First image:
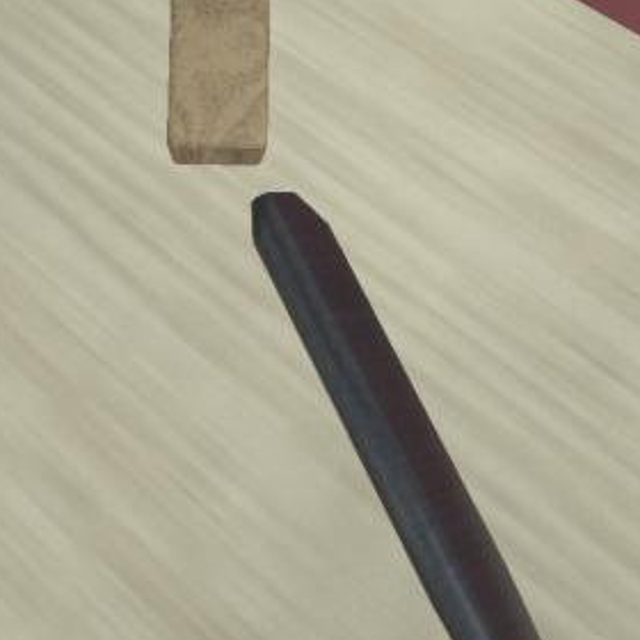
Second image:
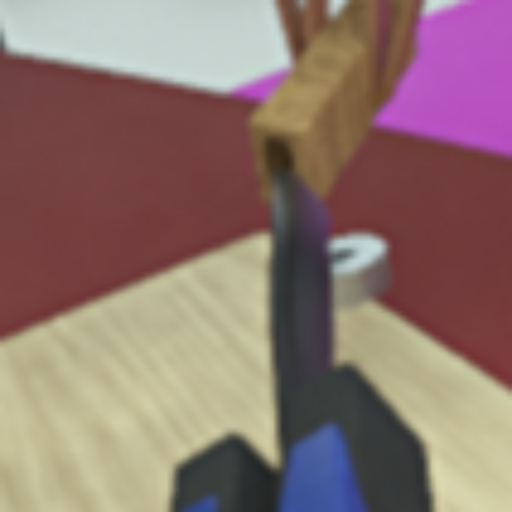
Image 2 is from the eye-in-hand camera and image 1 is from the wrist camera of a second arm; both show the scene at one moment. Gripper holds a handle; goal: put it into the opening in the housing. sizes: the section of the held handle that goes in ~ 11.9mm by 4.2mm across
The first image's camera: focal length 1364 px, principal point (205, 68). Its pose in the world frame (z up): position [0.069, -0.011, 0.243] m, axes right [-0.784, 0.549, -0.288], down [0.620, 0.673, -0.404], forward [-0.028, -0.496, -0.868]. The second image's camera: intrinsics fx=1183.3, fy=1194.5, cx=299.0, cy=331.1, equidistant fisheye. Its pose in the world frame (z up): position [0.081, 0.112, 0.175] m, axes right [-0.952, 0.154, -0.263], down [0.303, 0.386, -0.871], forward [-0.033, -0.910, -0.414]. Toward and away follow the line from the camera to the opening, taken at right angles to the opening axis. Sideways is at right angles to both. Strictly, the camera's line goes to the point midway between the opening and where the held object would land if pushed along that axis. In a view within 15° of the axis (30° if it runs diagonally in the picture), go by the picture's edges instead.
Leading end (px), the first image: (273, 198)
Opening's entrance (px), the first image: (216, 156)
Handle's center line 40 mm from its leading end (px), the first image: (470, 585)
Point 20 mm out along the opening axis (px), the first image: (212, 358)
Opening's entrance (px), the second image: (280, 169)
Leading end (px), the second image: (301, 188)
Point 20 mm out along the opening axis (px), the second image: (223, 249)
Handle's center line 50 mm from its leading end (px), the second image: (302, 372)
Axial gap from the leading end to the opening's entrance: 4.1 mm
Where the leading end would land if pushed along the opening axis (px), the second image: (312, 172)
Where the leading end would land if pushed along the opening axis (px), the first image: (274, 157)

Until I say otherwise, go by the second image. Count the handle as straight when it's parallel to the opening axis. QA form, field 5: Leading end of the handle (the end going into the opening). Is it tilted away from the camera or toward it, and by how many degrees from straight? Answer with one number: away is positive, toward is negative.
26°

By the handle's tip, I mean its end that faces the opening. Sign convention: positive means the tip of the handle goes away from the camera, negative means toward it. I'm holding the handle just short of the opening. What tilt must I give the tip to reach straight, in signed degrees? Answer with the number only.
-26

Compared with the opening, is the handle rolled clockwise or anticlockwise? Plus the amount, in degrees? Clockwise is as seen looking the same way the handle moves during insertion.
Anticlockwise, 34°

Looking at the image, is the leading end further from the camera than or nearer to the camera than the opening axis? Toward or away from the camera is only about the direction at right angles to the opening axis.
Nearer

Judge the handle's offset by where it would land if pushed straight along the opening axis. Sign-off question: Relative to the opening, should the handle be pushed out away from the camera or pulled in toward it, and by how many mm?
Out away from the camera, 3.8 mm

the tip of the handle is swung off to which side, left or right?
left
